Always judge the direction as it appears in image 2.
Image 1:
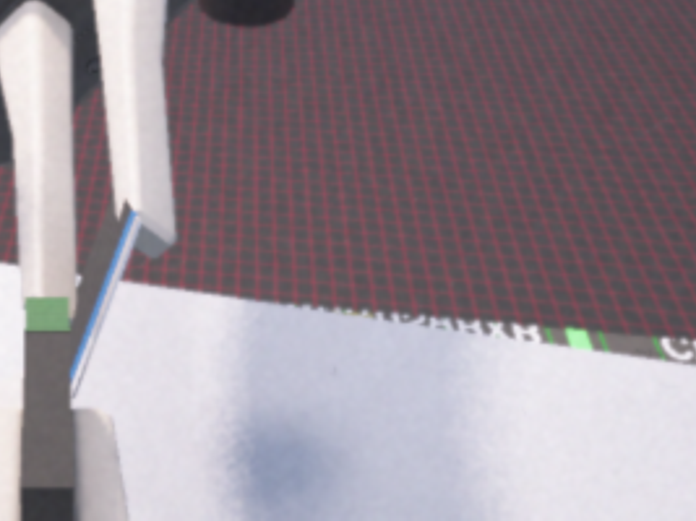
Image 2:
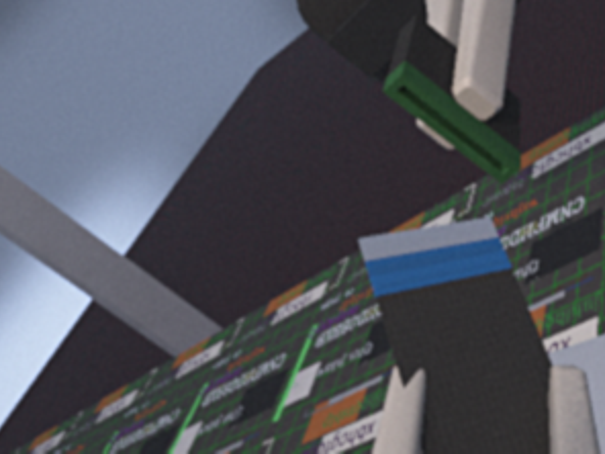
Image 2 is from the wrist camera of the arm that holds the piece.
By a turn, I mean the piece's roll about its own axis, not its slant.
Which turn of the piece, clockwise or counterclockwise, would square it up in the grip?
Counterclockwise

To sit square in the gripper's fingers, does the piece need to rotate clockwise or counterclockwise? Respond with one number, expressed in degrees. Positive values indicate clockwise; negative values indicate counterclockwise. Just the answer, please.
-25

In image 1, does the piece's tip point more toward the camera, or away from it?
Toward
